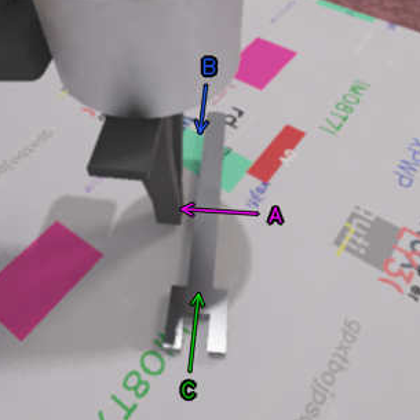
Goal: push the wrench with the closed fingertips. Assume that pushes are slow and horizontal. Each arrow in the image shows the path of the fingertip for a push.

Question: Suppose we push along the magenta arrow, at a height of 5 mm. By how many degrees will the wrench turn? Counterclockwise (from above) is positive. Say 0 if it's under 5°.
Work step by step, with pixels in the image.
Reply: The push goes from [257, 213] to [181, 208].
In the image, it goes mostly left.
The center of mass is at [206, 221].
The push's line passes above the center of mass.
Pushing left, above the center of mass, turns it counterclockwise.
Answer: 16
